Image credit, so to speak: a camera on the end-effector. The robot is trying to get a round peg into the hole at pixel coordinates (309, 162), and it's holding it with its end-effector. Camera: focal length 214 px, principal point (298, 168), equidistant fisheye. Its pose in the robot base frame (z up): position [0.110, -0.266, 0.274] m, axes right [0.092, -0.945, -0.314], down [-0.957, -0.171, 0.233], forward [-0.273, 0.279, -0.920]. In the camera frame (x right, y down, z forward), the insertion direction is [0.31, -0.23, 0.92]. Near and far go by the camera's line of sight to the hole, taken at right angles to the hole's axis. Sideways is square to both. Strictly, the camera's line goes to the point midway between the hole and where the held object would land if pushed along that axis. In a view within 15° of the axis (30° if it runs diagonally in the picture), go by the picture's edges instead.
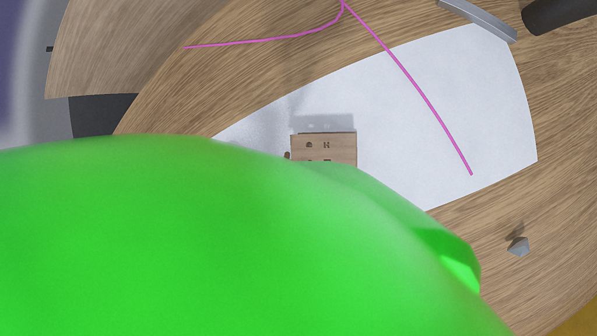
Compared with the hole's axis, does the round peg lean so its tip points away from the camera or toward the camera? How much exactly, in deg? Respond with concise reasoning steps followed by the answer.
Tip at (287, 154)
10 mm back along its center line: (286, 156)
If it were straight, that would be at (284, 155)
The difference has a component of 1.7 px toward the camera
At about 0.82 px/mm, that's 1.7 / 0.82 = 2.1 mm
Its rear end leans asin(2.1 / 10) = 12° that way, so its tip points away from the camera
Final answer: Away, 12°
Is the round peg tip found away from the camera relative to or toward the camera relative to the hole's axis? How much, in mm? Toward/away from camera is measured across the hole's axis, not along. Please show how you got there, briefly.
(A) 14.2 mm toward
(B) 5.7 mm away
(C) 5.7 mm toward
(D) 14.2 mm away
Tip at (287, 154), hole at (309, 162)
Gap along the axis ≈ 11.4 mm
Pushed straight in, it lands at (290, 152)
Its miss has a component of 11.1 px away from the camera
Scale that way ≈ 0.78 px/mm
Offset = 11.1 / 0.78 = 14.2 mm
Final answer: D
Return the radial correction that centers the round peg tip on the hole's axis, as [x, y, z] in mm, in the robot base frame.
[-8.5, -25.1, 0.0]
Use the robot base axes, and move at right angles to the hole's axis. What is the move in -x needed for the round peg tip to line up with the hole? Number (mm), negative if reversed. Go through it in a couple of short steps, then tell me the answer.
Move down in the image ≈ 22.4 mm, along [-0.78, -0.63, 0.00]
Move away from the camera ≈ -14.2 mm, along [-0.63, 0.78, 0.00]
x: 22.4 × -0.78 + -14.2 × -0.63 = -8.5 mm
Final answer: +8.5
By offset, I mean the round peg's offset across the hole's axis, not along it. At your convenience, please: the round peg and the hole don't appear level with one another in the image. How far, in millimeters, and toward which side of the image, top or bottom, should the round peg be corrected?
Toward the bottom, 22.4 mm
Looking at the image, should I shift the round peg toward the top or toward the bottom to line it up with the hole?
Shift it toward the bottom of the image.
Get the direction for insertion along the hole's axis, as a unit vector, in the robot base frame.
[0.00, 0.00, -1.00]
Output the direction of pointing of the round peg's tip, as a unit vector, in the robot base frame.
[0.06, 0.32, -0.95]
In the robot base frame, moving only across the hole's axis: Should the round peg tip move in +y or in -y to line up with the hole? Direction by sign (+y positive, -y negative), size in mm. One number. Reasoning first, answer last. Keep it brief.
Move down in the image ≈ 22.4 mm, along [-0.78, -0.63, 0.00]
Move away from the camera ≈ -14.2 mm, along [-0.63, 0.78, 0.00]
y: 22.4 × -0.63 + -14.2 × 0.78 = -25.2 mm
Final answer: -25.2
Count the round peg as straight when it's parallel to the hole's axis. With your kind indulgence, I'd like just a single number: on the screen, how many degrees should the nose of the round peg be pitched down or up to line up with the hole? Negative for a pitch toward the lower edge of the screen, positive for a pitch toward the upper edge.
-15°
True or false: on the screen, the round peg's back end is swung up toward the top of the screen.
False
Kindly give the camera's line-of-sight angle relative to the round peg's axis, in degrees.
16°
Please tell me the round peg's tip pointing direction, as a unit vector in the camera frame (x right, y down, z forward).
[0.00, -0.34, 0.94]
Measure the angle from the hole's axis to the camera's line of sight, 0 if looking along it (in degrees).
20°
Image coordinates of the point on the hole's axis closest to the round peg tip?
(307, 164)
